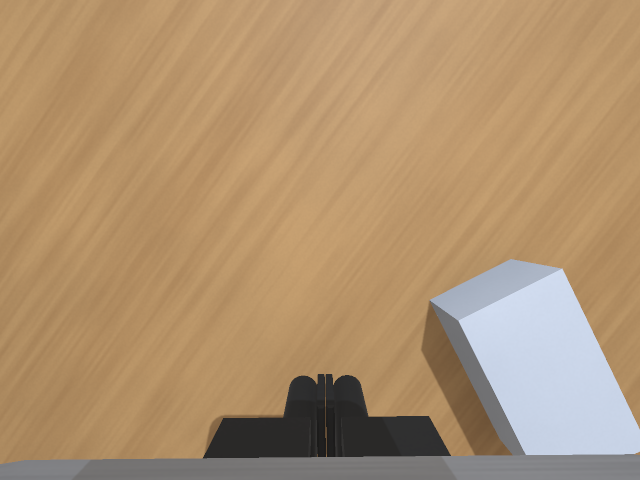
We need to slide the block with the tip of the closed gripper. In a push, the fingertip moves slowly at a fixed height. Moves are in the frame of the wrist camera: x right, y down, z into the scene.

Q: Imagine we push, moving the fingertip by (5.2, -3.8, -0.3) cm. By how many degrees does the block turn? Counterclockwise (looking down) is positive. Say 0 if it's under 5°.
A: -45
